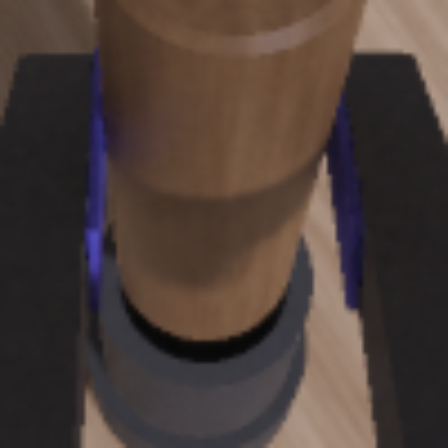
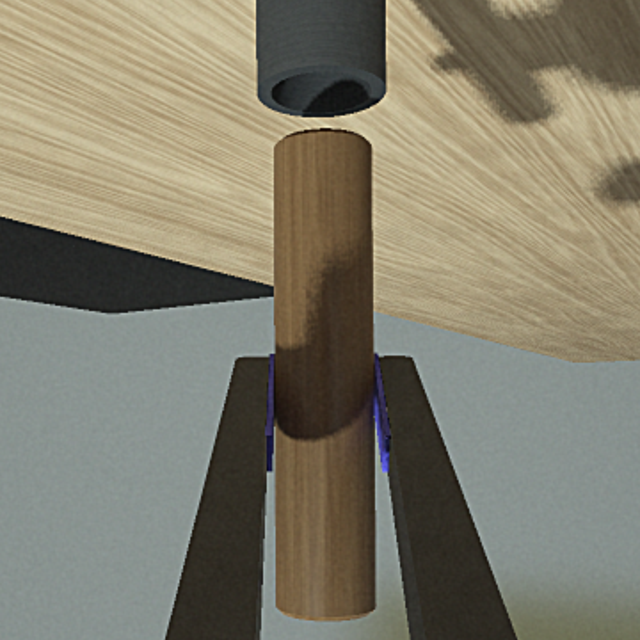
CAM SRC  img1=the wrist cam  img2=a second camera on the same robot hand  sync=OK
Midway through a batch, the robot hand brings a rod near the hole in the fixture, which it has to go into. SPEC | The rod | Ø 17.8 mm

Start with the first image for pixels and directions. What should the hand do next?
It's lined up and straight, so slide it straight in.
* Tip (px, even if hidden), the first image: [204, 256]
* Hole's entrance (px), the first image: [203, 278]
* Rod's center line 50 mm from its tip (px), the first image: [218, 95]
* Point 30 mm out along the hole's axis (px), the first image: [211, 201]
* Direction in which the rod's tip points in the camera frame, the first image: [0.03, 0.31, 0.95]
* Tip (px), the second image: [322, 144]
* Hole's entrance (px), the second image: [321, 93]
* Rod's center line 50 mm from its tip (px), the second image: [324, 421]
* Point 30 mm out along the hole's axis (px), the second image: [322, 258]
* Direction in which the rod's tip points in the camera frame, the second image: [0.00, -1.00, 0.04]
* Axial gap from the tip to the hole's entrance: 9 mm
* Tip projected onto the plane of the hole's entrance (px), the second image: [322, 93]
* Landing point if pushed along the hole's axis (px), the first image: [201, 277]
